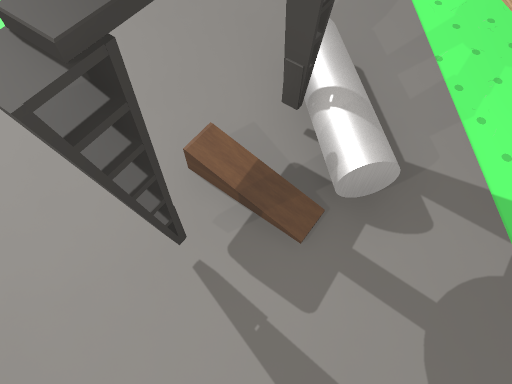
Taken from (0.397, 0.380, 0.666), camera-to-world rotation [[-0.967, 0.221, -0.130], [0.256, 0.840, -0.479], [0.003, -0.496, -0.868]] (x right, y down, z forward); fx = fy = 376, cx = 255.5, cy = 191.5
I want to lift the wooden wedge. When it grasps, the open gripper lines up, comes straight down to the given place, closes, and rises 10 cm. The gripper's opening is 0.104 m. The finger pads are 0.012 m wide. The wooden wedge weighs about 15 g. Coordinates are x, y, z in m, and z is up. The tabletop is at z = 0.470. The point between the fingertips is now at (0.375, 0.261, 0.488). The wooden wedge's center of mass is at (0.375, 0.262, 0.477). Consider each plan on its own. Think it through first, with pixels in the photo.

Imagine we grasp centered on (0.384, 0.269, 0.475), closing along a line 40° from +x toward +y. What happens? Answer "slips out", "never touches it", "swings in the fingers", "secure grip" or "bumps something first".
Open fingertips: (167, 258) and (277, 132)
Their height above the table: 0.005 m
Way in: clear.
The fingers overlap it by 0.010 m from their tips.
Width at the pads: 0.024 m
Once gripped, the pads press on it head-on.
Weight: about 15 g
Center of mass: (239, 174), 0.000 m horizontally from the middle of where it's gripped
The pads can hold that.
Answer: secure grip

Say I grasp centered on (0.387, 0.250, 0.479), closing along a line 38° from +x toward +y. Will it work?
Open fingertips: (153, 223) and (267, 109)
Their height above the table: 0.009 m
Way in: clear.
The fingers overlap it by 0.010 m from their tips.
Width at the pads: 0.024 m
Once gripped, the pads press on it head-on.
Weight: about 15 g
Center of mass: (239, 174), 0.017 m horizontally from the middle of where it's gripped
The pads can hold that.
Answer: Yes.

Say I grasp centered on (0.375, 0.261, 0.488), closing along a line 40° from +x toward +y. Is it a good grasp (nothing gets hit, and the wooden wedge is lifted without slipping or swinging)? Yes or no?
Open fingertips: (178, 230) and (289, 106)
Their height above the table: 0.018 m
Way in: clear.
Between the pads: nothing. They close 0.003 m short of it.
Answer: No

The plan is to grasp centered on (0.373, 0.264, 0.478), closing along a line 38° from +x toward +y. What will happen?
Open fingertips: (183, 242) and (293, 122)
Their height above the table: 0.008 m
Way in: a finger hits the steel rod at (310, 105).
Answer: A finger hits the steel rod on the way in.

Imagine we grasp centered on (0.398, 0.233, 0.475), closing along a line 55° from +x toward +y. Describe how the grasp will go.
Open fingertips: (154, 216) and (225, 89)
Their height above the table: 0.005 m
Way in: clear.
The fingers overlap it by 0.015 m from their tips.
They meet a corner or a slope.
That's too steep for friction to hold.
Answer: It slips out as the fingers close.

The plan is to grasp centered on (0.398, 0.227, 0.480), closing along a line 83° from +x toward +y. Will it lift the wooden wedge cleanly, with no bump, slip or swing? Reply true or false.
Open fingertips: (186, 75) and (194, 208)
Their height above the table: 0.010 m
Way in: clear.
The fingers overlap it by 0.010 m from their tips.
They only catch its edge, so the first finger pushes it aside.
Answer: false
